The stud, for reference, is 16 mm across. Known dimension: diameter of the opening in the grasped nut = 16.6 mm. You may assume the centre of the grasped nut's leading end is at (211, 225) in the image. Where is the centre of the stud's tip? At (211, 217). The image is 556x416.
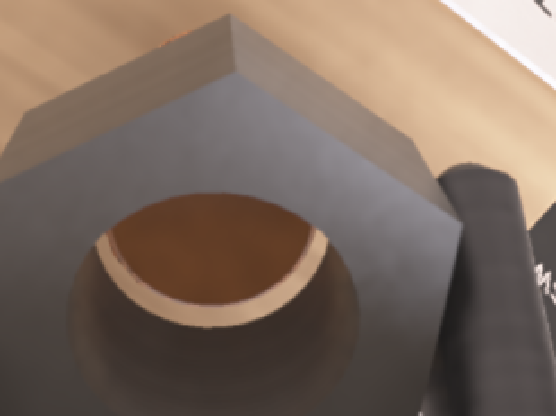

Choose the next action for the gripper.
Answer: It's lined up and straight, so slide it straight on.
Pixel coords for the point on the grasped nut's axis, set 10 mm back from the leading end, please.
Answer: (212, 295)
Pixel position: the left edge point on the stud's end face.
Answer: (110, 218)
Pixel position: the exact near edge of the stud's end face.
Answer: (210, 119)
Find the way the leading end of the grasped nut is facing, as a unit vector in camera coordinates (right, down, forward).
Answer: [-0.01, -0.45, 0.89]
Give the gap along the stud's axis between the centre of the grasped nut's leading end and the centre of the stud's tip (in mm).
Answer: 1 mm
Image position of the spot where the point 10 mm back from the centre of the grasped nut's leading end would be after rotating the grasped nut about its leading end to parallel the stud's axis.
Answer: (212, 293)
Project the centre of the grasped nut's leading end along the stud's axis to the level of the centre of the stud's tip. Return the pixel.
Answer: (211, 217)
